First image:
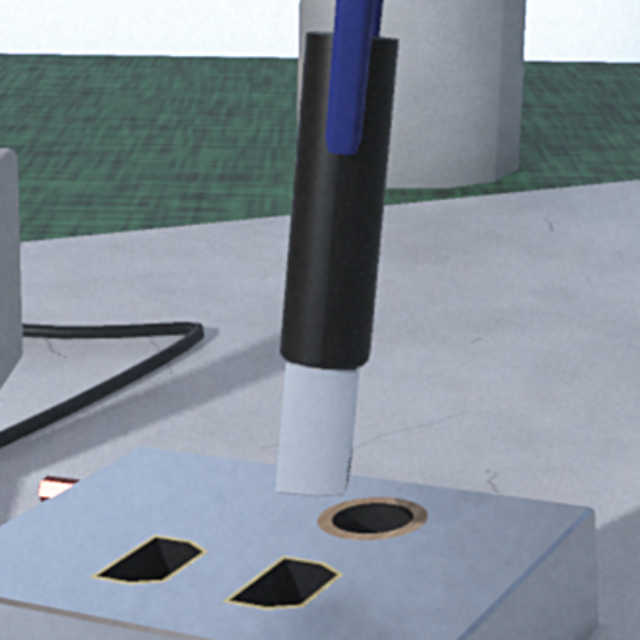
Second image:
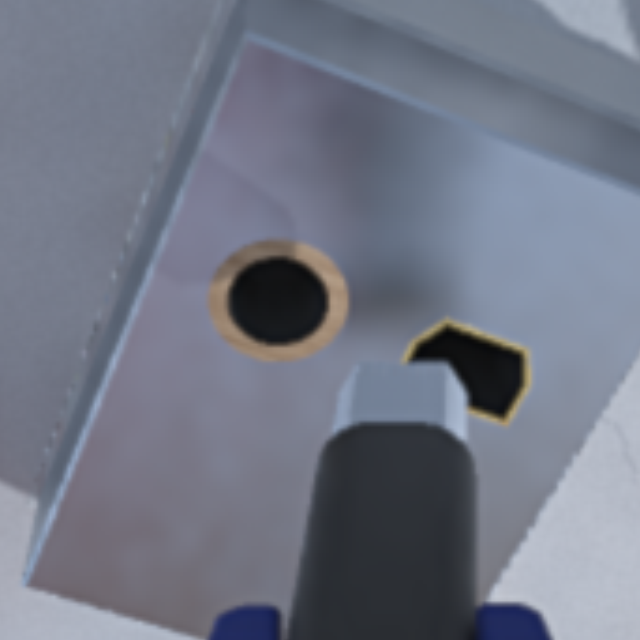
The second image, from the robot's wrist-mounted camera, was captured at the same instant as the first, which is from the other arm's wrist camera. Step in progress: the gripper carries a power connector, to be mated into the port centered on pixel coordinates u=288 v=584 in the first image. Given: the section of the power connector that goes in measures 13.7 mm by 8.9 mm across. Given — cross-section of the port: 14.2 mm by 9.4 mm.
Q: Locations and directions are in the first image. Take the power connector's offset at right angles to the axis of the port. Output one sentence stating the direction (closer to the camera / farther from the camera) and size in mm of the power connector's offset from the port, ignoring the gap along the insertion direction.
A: The power connector is 7.7 mm farther from the camera.
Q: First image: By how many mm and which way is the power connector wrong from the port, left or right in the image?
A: 4.4 mm right
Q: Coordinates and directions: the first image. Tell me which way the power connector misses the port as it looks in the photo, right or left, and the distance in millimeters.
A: Right, 4.4 millimeters
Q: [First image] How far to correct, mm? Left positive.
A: 4.4 mm
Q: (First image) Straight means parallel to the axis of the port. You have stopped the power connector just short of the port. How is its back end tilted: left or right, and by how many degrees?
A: Right, 9°
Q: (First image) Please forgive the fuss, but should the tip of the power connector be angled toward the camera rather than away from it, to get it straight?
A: No
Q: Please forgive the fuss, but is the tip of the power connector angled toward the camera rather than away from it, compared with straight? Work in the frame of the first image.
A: Yes
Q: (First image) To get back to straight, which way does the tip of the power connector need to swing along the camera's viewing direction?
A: Away from the camera
